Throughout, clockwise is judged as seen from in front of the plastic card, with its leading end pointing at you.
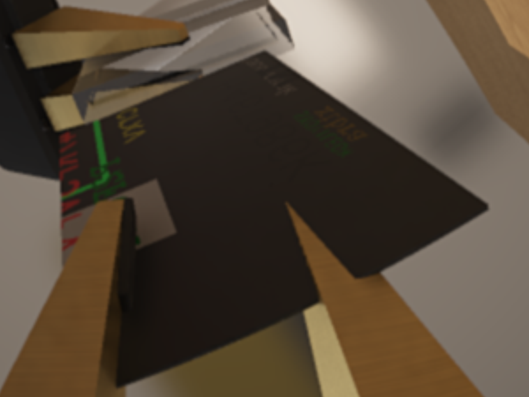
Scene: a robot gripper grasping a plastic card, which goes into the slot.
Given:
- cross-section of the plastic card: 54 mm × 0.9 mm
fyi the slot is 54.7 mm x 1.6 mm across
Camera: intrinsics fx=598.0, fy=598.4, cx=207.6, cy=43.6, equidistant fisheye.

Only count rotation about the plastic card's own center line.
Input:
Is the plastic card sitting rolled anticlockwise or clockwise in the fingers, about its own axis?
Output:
clockwise
